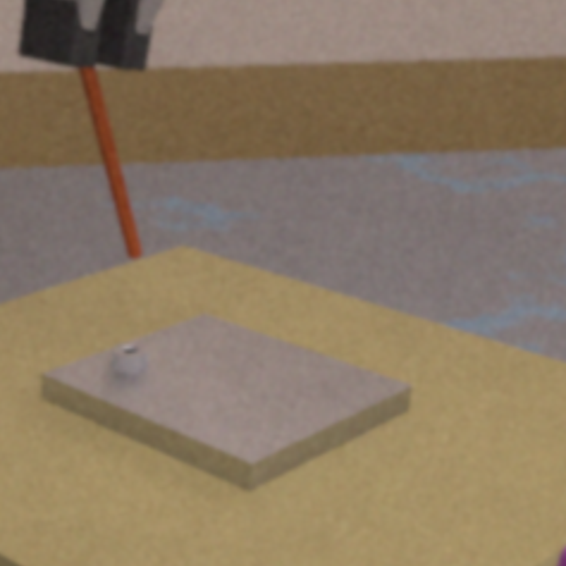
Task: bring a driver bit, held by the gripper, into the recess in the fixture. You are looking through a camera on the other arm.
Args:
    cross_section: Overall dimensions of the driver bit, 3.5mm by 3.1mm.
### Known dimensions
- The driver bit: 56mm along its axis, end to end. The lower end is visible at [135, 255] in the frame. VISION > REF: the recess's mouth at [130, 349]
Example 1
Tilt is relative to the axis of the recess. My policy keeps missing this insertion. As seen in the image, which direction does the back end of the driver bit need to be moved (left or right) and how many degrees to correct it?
Right, 14.8 degrees
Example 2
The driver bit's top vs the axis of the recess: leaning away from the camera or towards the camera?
towards
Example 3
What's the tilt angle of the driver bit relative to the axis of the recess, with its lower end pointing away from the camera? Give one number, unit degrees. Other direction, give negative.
15.2
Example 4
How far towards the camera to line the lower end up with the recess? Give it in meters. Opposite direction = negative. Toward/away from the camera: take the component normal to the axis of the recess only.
0.0000
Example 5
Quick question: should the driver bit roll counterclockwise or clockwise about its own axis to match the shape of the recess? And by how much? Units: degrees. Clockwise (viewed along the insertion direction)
Hard to tell from this view: somewhere between 55.0 degrees clockwise and 15.0 degrees counterclockwise. I'd look again from closer, or from another side.
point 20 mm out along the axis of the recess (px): [134, 267]
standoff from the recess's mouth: 0.0227 m
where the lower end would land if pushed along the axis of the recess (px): [131, 349]
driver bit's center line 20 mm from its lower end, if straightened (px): [140, 166]
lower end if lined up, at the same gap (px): [135, 255]
